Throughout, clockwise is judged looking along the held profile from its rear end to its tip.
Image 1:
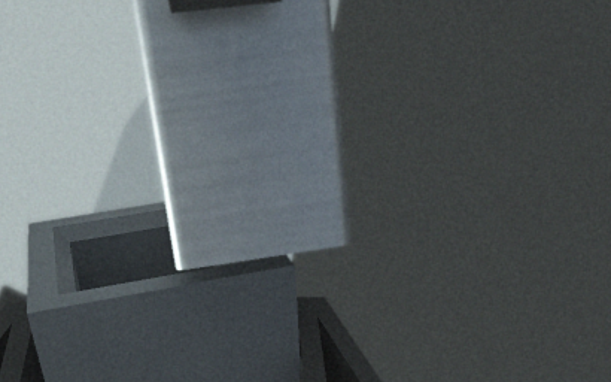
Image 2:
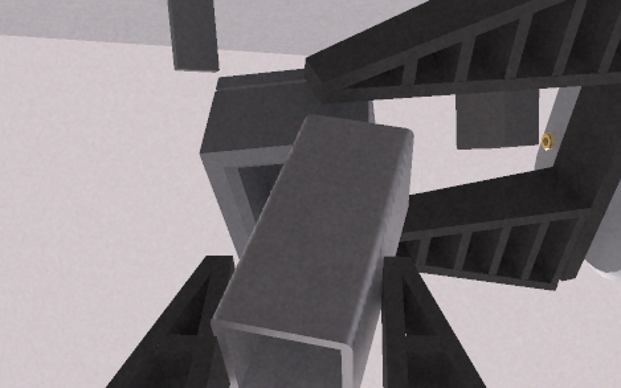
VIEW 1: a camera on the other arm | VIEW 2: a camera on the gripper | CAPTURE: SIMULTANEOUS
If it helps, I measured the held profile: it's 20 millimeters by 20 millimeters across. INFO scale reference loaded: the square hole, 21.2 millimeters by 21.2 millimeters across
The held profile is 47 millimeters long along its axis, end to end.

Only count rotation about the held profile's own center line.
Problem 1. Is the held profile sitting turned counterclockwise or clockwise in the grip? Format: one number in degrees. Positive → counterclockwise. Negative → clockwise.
0.2
